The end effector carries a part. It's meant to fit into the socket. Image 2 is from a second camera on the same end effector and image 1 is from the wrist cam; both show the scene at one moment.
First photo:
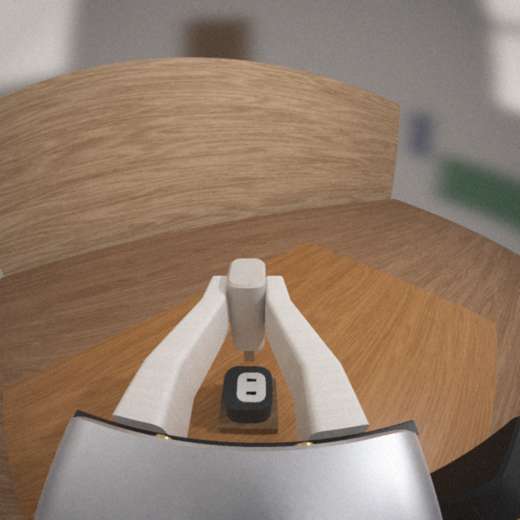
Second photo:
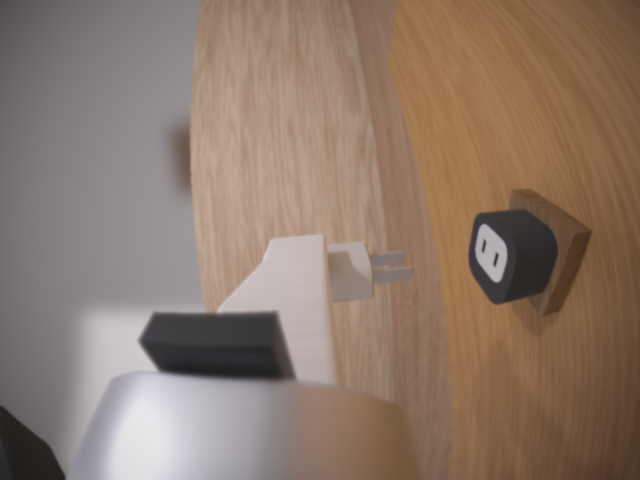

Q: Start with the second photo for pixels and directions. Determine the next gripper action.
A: It's lined up and straight, so guide it straight in.
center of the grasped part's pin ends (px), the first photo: (249, 353)
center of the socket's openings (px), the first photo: (251, 386)
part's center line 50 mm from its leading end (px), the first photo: (247, 294)
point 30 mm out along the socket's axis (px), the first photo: (250, 365)
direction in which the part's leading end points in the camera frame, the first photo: [0.00, 0.87, 0.48]
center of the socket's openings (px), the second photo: (489, 252)
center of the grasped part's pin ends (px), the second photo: (407, 264)
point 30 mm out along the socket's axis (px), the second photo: (436, 260)
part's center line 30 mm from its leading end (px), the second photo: (343, 271)
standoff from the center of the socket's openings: 45 mm
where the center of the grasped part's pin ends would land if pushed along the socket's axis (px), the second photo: (490, 253)
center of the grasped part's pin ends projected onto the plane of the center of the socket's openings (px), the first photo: (251, 386)
